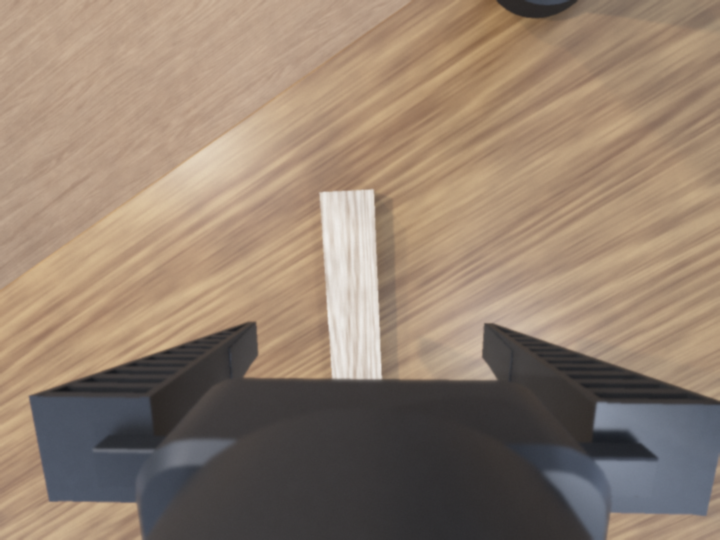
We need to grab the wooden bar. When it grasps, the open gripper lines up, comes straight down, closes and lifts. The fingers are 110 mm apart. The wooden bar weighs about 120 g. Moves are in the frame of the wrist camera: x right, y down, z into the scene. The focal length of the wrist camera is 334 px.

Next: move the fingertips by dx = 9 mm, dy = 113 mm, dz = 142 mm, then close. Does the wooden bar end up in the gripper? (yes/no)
yes
